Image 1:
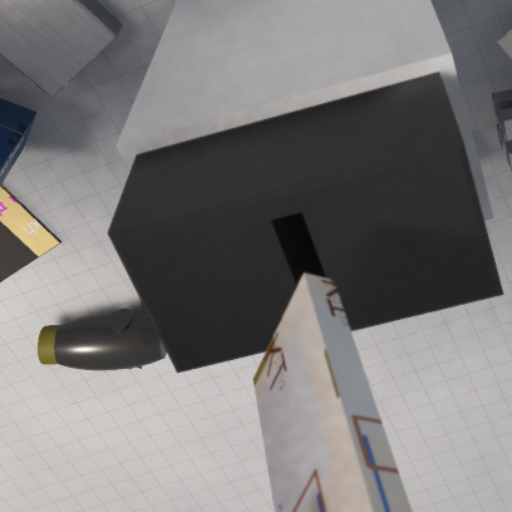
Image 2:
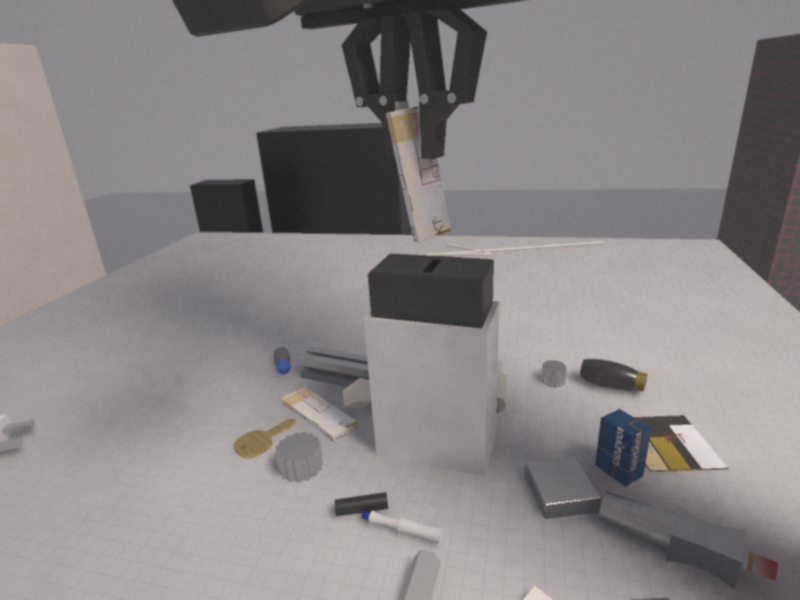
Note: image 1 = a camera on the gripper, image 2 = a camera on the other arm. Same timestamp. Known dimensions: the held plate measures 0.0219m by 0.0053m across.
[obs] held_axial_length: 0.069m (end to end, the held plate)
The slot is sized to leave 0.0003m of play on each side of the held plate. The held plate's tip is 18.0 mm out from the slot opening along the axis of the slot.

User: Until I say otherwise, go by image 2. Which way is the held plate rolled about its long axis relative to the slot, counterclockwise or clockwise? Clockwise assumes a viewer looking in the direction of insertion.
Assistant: clockwise

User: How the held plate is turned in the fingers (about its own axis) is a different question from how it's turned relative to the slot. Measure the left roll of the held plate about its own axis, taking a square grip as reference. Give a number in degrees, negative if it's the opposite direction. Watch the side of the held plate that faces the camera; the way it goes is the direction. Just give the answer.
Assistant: +27

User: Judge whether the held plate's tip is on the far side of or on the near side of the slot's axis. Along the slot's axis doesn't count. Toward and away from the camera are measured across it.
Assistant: near side

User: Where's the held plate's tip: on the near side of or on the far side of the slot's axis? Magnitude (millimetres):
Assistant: 2.1 mm to the near side

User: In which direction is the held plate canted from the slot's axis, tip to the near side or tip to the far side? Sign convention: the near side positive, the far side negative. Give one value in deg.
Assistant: +4

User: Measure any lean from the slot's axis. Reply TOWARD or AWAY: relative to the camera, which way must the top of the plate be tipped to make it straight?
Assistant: TOWARD

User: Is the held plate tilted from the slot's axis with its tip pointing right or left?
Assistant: right

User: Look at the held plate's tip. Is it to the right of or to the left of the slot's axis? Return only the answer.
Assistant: right

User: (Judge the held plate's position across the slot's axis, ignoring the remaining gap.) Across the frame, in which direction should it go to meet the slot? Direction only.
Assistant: left
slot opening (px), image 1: (304, 264)
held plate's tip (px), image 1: (292, 329)
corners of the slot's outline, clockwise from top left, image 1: (270, 220), (301, 212), (337, 306), (307, 313)
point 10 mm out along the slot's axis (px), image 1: (304, 301)
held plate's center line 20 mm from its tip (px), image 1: (315, 425)
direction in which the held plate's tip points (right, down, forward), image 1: [-0.19, -0.38, 0.91]
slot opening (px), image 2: (432, 265)
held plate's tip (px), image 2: (432, 236)
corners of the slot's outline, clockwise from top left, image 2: (432, 259), (441, 259), (431, 272), (421, 272)
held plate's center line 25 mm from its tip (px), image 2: (423, 192)
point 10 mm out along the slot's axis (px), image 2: (431, 249)
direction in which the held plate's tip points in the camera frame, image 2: [0.22, 0.92, 0.31]
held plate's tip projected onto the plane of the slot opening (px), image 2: (433, 266)
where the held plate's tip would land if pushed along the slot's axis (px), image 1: (294, 259)

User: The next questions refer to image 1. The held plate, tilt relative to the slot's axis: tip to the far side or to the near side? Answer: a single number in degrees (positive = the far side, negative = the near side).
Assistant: +2

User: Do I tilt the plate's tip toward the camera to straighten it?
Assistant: Yes.
